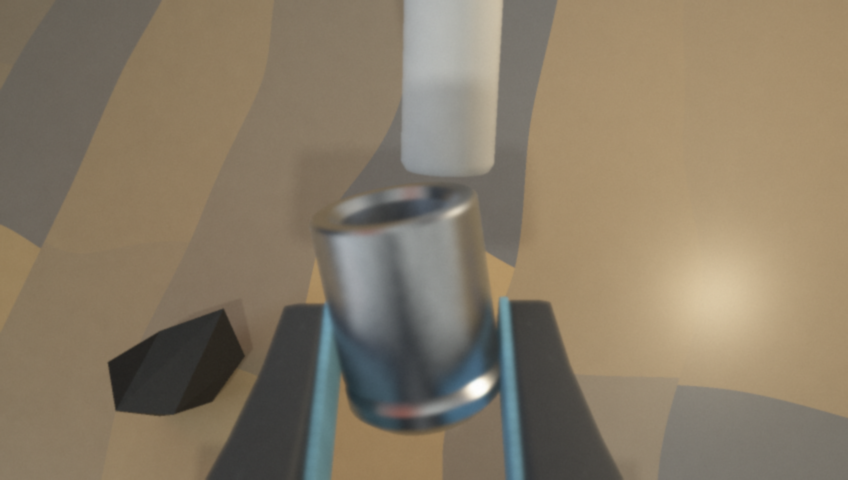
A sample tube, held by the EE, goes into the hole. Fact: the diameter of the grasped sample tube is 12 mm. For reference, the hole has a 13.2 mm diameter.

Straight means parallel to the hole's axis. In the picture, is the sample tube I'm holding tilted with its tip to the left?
Yes
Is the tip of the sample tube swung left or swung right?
It's swung left.
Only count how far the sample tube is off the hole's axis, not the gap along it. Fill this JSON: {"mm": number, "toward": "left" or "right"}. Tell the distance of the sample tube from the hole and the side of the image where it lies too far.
{"mm": 7.4, "toward": "right"}
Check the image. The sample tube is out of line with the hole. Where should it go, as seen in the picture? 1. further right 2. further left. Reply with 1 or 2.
2
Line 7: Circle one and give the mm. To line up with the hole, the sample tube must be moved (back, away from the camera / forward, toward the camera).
Forward, toward the camera, 9.1 mm
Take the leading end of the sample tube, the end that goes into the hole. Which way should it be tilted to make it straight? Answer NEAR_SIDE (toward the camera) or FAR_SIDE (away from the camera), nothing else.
FAR_SIDE
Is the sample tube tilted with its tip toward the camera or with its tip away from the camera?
It's tilted 2° with its tip toward the camera.
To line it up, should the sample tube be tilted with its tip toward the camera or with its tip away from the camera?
Tilt it 2° with its tip away from the camera.
